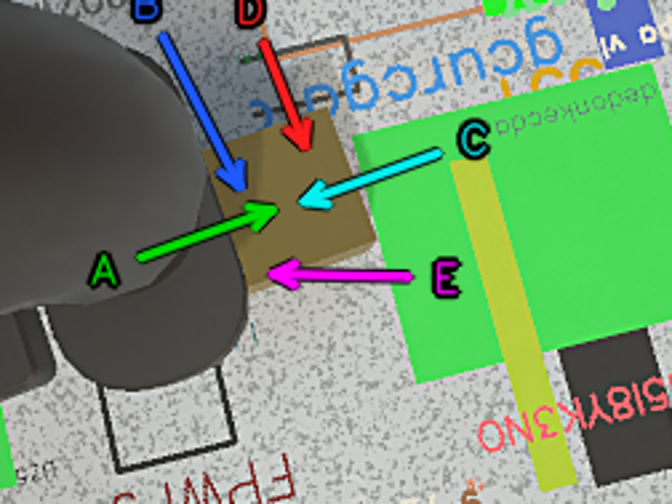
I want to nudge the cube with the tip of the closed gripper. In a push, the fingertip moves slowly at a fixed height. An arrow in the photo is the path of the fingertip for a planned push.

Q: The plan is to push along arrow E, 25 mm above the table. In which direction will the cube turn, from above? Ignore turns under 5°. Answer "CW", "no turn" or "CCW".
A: CW
